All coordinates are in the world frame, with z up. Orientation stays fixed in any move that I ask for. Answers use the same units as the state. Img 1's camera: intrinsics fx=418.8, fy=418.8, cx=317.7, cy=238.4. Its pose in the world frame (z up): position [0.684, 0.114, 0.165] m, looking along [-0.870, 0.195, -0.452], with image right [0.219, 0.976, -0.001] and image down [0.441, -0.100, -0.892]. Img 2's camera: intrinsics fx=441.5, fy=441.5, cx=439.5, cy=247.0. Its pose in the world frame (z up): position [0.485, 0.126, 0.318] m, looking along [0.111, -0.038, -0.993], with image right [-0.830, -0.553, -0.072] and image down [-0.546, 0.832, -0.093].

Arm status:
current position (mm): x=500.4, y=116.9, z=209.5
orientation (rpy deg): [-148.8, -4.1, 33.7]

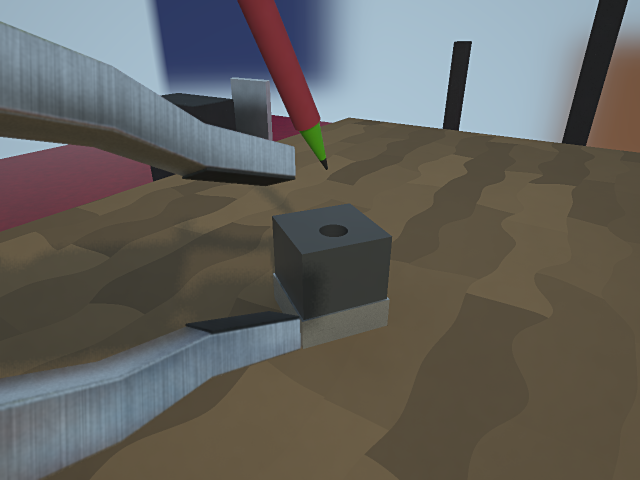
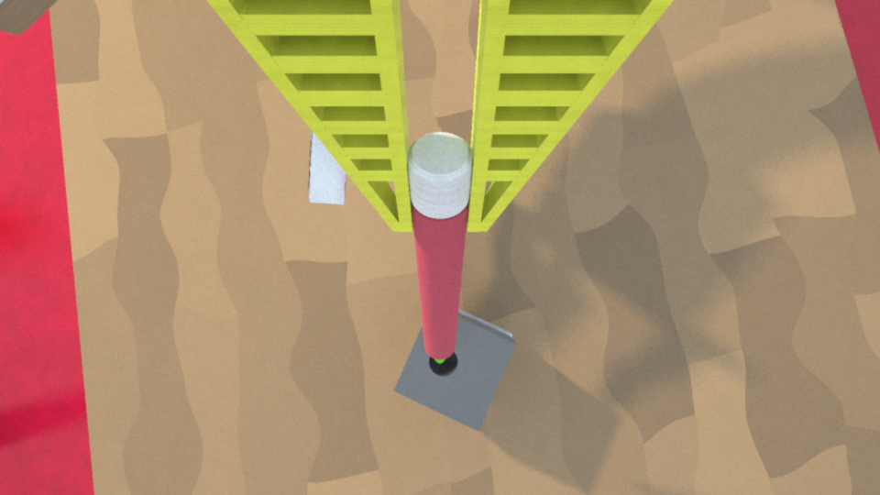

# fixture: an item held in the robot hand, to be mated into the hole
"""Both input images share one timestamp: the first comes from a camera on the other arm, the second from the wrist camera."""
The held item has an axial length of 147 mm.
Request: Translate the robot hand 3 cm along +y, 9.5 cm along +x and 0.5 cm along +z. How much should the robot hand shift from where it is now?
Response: x=95.0, y=30.0, z=5.0
